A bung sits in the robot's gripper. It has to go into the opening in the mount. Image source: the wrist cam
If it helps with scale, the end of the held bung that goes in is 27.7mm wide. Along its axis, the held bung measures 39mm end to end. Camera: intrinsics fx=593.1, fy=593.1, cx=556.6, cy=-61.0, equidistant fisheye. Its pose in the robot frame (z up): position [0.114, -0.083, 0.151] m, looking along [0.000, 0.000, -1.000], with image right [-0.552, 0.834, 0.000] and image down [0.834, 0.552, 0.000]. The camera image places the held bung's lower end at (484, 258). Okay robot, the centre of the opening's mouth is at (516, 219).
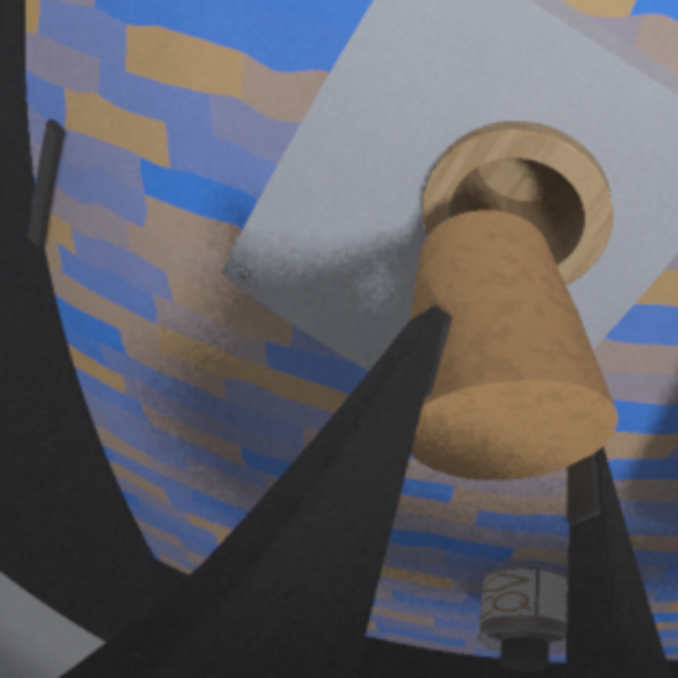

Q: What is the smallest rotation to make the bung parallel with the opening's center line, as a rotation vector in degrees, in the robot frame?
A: [15, -4, 0]

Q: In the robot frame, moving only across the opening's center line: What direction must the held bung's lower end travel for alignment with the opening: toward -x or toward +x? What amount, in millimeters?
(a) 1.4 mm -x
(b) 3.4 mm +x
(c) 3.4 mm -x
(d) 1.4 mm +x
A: c

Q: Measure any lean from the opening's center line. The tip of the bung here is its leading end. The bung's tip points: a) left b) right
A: a

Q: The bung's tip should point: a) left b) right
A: b

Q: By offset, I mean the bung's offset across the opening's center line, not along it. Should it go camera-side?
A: Yes.

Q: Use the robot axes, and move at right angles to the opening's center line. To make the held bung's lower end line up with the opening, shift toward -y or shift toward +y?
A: +y

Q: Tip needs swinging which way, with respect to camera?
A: Away from the camera.

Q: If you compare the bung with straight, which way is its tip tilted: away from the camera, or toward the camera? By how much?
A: Toward the camera, 10 degrees

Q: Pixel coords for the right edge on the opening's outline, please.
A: (583, 230)

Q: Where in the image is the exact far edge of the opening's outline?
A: (506, 273)

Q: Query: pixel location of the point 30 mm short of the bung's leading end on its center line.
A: (503, 387)

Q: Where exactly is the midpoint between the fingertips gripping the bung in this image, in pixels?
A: (512, 386)

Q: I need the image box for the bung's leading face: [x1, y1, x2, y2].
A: [420, 210, 547, 301]

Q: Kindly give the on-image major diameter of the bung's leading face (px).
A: 128 px

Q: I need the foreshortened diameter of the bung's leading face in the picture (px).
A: 90 px

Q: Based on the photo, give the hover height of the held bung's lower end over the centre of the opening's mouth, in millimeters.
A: 15.5 mm

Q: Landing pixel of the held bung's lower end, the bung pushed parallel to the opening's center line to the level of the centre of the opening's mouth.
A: (492, 222)
